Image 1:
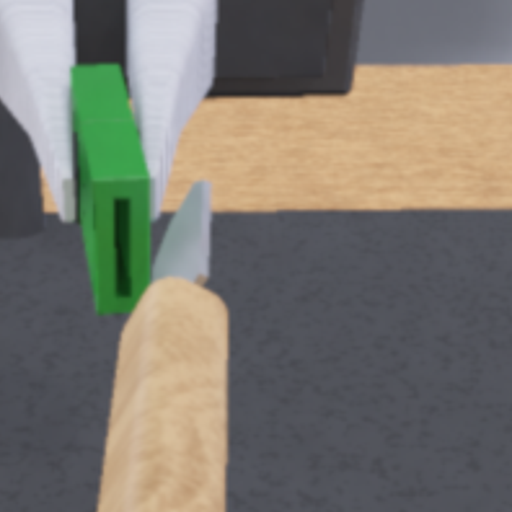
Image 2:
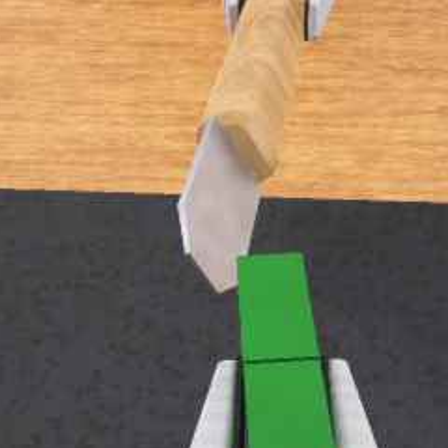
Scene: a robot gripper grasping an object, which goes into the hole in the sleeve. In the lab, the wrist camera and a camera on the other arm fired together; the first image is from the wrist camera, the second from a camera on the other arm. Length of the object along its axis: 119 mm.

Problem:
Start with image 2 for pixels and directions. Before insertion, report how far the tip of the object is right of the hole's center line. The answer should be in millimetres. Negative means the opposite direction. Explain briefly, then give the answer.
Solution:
Tip at (202, 274), hole at (270, 318)
Gap along the axis ≈ 1.8 mm
Pushed straight in, it lands at (202, 280)
Its miss has a component of 65.3 px left
Scale that way ≈ 5.9 px/mm
Offset = 65.3 / 5.9 = 11.1 mm
=> -11.1

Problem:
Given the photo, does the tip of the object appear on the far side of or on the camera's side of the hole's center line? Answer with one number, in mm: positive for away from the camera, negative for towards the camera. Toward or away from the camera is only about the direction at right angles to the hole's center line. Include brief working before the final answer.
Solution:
Image 2: tip at (202, 274), hole at (270, 318)
Image 1: tip at (183, 204), hole at (122, 249)
Let g be the gap along the axis, d the offset away from image 2's camera, and s the offset to the right in image 2
s ≈ -11.1 mm
In image 2 it looks 8.5 mm out along the axis: 0.66 g - 0.75 d - 0.05 s = 8.5
In image 1 it looks -5.2 mm out along the axis: 0.48 g + 0.86 d - 0.16 s = -5.2
Solving: g = 1.7 mm, d = -9.1 mm
=> -9.1

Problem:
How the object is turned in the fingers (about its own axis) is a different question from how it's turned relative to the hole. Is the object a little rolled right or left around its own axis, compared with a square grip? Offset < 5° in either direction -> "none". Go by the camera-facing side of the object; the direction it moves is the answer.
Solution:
Left

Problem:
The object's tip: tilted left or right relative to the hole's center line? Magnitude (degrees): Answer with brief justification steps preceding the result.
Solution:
Tip at (202, 274)
50 mm back along its center line: (242, 130)
If it were straight, that would be at (200, 130)
The difference has a component of 42.6 px right
At about 4.7 px/mm, that's 42.6 / 4.7 = 9.1 mm
Its rear end leans asin(9.1 / 50) = 10° that way, so its tip points left
=> Left, 10°

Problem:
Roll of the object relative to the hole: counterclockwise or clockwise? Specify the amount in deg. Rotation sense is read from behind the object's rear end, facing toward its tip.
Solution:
Clockwise, 27°

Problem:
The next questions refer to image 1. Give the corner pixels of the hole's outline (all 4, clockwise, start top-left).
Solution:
(113, 198), (130, 197), (131, 297), (115, 298)

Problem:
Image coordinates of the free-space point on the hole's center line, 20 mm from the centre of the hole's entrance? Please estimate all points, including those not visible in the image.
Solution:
(134, 305)

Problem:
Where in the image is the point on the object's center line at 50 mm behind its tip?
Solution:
(171, 360)

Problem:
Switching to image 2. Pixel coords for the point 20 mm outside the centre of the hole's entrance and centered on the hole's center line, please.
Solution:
(262, 250)

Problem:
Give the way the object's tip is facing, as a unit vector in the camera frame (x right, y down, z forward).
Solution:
[-0.11, 0.69, -0.72]

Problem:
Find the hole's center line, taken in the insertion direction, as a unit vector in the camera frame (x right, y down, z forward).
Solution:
[0.07, 0.69, -0.72]

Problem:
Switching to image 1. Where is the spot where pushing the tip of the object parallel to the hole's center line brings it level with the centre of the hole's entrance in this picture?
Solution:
(181, 200)

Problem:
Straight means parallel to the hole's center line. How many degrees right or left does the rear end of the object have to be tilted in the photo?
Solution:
10° right.
